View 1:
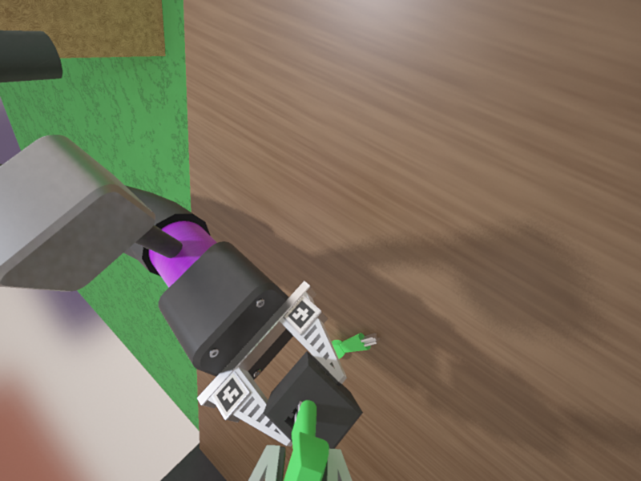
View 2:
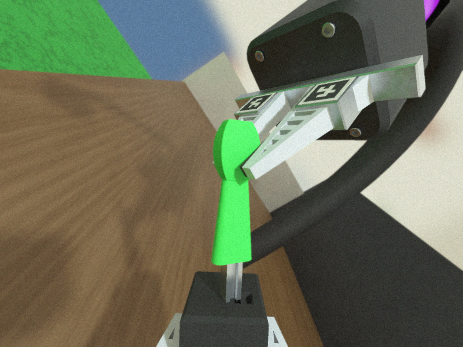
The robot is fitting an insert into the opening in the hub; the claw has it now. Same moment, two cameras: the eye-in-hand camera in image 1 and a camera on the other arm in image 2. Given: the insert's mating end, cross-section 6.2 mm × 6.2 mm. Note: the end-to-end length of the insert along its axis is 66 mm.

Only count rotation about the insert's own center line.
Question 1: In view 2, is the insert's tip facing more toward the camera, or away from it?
Away
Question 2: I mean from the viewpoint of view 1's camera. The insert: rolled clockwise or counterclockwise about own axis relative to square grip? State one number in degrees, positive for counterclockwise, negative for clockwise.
-15
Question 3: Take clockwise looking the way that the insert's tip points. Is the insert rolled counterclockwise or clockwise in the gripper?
Clockwise
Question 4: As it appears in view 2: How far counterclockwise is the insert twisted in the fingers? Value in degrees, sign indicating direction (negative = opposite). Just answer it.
-15
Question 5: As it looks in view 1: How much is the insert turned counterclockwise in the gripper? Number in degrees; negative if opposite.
-15
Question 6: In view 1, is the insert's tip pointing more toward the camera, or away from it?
Away
